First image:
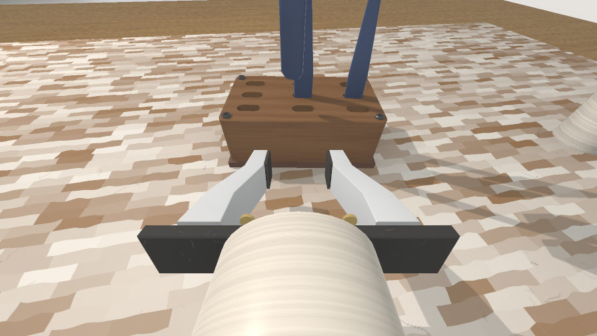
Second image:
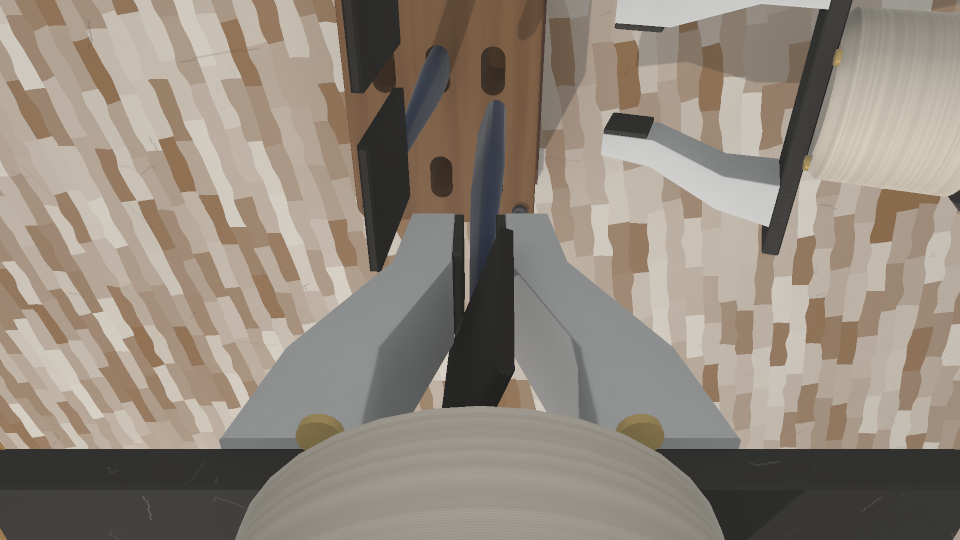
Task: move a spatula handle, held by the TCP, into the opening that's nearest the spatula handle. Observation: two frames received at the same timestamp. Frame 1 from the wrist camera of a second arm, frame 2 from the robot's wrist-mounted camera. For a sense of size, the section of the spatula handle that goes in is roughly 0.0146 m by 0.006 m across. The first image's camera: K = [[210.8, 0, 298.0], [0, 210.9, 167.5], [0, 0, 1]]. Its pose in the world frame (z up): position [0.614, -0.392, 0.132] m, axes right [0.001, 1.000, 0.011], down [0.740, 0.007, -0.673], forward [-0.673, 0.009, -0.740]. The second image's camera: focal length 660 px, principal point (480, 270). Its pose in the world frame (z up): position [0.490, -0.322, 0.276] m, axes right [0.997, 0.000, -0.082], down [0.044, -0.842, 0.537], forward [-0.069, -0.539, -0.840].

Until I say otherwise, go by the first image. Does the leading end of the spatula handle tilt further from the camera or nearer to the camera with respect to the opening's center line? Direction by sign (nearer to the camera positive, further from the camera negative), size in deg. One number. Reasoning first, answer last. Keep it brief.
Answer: If it were straight, the spatula handle would be seen about 65° from end-on
It's seen about 63° from end-on
Its back end leans 65 - 63 = 2° nearer to the camera, so its leading end points further from the camera
Answer: -2

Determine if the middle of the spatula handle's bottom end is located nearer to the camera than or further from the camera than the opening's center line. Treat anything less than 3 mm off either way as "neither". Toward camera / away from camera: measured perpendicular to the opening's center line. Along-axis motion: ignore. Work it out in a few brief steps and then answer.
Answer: The first image: leading end at (291, 78), opening at (303, 108)
The second image: leading end at (492, 117), opening at (493, 71)
Let g be the gap along the axis, d the offset away from the first image's camera, and s the offset to the right in the first image
s ≈ -8.3 mm
In the first image it looks 18.9 mm out along the axis: 0.85 g + 0.53 d + 0.02 s = 18.9
In the second image it looks 3.1 mm across the axis (right is positive): -0.98 d - 0.21 s = 3.1
Solving: g = 23.3 mm, d = -1.4 mm
Answer: neither

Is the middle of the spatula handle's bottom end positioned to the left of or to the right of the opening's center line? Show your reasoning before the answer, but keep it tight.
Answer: Leading end at (291, 78), opening at (303, 108)
Gap along the axis ≈ 23.2 mm
Pushed straight in, it lands at (292, 109)
Its miss has a component of 11.1 px to the left
Scale that way ≈ 1.35 px/mm
Offset = 11.1 / 1.35 = 8.2 mm
Answer: left

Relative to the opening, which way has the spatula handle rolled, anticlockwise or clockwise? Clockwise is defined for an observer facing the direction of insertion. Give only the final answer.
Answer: clockwise

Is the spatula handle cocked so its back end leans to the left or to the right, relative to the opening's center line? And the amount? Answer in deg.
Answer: right, 1 degree

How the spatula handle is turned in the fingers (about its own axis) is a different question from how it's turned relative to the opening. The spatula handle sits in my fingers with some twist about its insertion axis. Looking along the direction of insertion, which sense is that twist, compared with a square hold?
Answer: Clockwise

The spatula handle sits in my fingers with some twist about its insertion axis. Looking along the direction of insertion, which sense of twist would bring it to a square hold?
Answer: Counterclockwise
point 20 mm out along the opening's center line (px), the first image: (304, 82)
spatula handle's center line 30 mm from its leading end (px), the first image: (292, 25)
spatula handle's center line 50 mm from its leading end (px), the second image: (487, 179)
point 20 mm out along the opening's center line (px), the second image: (488, 89)
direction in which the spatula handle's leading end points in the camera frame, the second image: [0.04, -0.52, 0.85]
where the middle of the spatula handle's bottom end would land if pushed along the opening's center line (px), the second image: (496, 95)

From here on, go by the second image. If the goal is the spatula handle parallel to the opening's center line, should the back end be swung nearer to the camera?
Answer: no

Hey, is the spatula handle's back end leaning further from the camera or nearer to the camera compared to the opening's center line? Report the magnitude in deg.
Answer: nearer, 2 degrees

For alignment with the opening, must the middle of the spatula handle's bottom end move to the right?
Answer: no

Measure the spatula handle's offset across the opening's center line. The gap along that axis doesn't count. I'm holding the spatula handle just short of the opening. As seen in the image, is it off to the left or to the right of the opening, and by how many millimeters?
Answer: To the right, 2.9 mm
